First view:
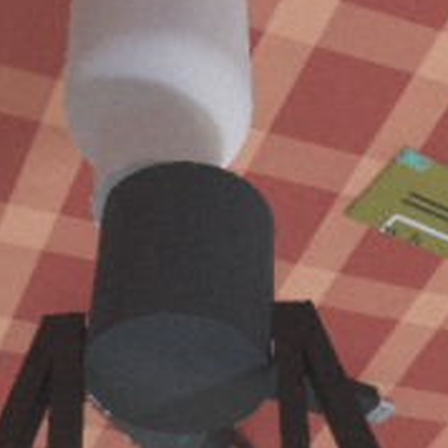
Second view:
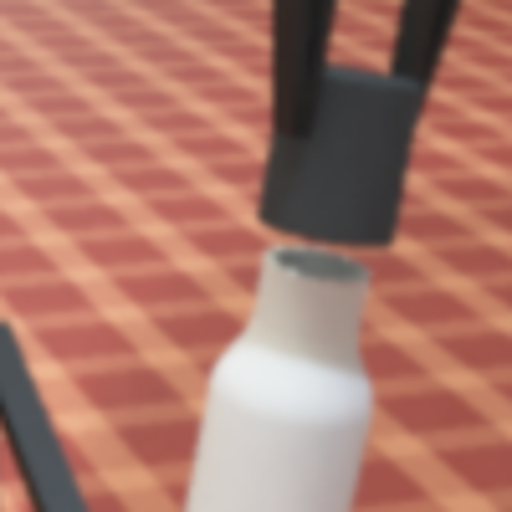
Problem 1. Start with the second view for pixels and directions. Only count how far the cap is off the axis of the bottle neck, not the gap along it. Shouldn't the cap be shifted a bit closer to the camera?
No

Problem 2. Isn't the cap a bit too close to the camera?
Yes

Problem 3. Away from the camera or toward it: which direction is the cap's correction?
Away from the camera.

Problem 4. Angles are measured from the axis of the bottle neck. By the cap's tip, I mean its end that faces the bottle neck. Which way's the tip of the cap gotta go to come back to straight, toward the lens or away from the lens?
Away
